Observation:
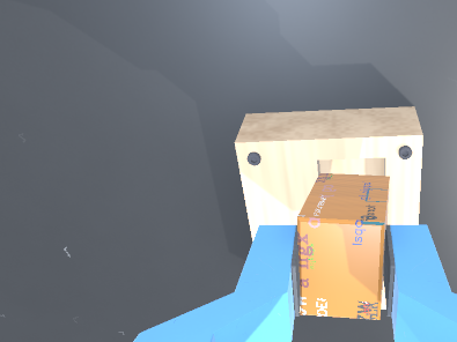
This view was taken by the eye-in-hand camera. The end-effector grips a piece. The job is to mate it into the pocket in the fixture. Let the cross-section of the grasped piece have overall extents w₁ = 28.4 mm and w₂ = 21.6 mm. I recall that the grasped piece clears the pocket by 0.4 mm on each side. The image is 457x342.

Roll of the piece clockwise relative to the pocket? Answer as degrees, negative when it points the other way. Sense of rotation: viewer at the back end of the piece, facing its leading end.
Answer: 2.6
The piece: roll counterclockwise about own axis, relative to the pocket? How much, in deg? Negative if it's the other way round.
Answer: -2.6
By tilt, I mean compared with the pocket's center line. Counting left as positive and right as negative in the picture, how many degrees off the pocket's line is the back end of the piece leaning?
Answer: 6.1°
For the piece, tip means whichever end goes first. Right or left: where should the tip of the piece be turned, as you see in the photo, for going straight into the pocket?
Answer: left
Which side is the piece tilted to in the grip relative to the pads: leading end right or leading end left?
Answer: Right
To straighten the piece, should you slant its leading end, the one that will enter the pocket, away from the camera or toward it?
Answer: toward
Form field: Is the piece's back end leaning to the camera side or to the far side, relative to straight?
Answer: The back end leans 10.8° to the camera side.
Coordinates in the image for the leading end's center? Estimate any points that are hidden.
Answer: [354, 216]
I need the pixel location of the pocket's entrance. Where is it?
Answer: [352, 197]
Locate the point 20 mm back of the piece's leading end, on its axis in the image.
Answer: [347, 242]
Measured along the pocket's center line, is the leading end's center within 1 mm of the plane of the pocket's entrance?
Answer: No
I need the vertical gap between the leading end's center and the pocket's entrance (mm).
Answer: 12
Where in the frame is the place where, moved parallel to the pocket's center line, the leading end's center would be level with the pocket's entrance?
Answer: [353, 197]
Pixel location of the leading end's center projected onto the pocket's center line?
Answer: [353, 217]
